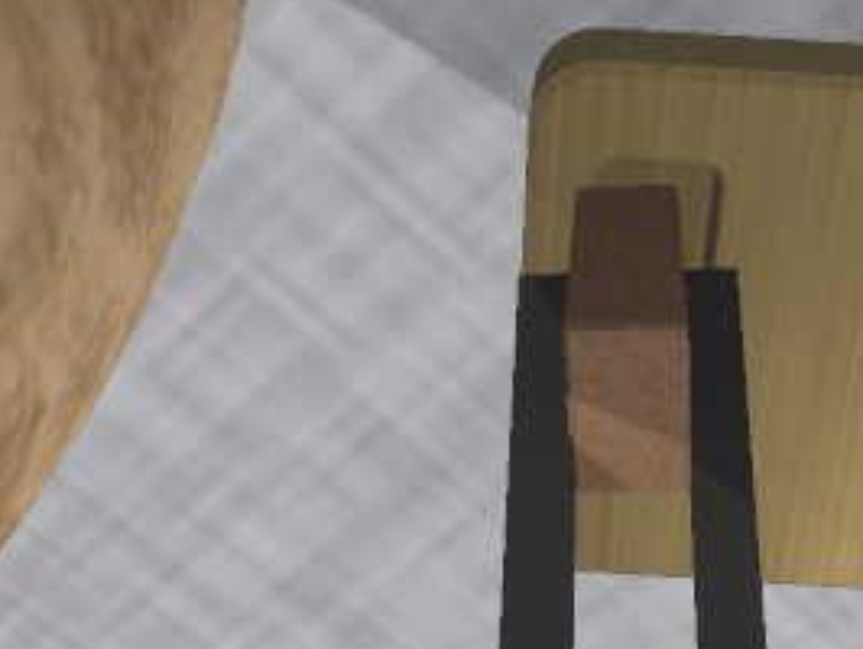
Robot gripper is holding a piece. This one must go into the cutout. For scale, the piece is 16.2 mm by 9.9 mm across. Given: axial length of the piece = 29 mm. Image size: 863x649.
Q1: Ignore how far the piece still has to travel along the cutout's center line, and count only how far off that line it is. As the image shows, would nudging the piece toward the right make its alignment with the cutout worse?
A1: No
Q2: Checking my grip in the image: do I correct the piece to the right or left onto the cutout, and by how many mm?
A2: Right, 2 mm
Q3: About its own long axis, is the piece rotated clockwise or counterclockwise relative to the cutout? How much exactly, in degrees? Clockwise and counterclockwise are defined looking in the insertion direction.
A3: counterclockwise, 7 degrees
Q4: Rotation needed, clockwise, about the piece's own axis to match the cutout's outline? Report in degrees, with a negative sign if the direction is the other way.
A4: 7
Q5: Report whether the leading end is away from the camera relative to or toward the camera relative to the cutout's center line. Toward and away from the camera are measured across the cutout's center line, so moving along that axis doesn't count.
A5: away
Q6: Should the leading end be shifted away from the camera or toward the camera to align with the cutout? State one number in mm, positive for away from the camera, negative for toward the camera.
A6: -1
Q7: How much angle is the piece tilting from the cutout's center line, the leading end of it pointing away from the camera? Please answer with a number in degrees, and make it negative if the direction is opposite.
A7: -1
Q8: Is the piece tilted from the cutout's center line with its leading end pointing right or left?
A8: right
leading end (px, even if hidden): (629, 260)
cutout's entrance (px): (652, 250)
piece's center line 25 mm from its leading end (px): (628, 390)
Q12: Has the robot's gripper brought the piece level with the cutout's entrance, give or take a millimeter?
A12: yes
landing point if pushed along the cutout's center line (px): (629, 258)
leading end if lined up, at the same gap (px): (652, 251)
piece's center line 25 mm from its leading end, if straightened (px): (636, 387)
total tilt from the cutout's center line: 2 degrees
